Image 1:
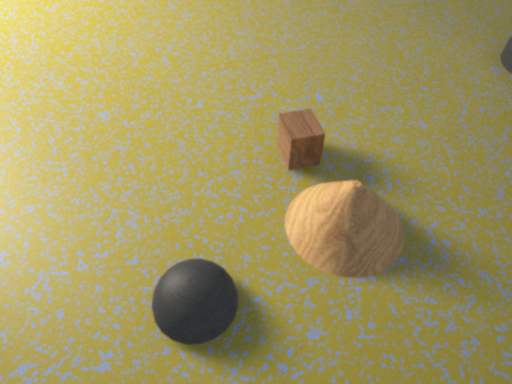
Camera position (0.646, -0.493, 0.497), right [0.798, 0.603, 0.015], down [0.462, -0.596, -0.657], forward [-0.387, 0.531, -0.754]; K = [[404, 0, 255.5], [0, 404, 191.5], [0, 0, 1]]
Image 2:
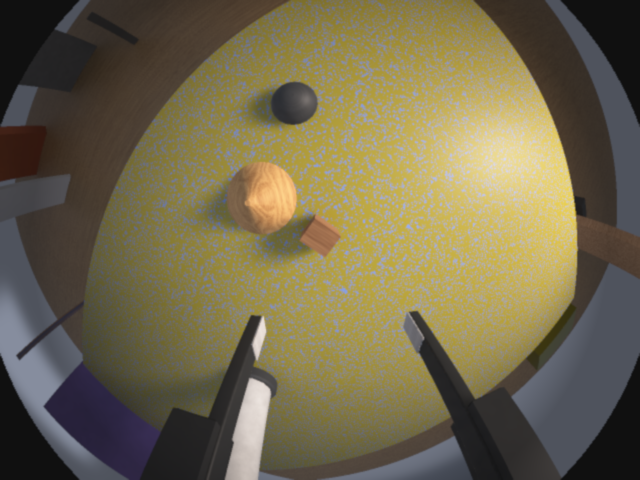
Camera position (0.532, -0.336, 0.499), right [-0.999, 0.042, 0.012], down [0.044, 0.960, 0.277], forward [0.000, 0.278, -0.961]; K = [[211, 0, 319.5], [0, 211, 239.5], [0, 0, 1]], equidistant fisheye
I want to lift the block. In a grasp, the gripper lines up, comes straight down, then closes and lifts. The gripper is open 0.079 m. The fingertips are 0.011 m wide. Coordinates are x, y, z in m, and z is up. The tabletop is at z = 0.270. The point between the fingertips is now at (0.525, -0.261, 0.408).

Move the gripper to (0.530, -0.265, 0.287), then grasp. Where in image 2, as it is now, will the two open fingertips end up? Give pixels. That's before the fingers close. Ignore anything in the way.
(285, 249) and (359, 248)

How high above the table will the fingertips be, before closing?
0.017 m

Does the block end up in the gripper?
No.
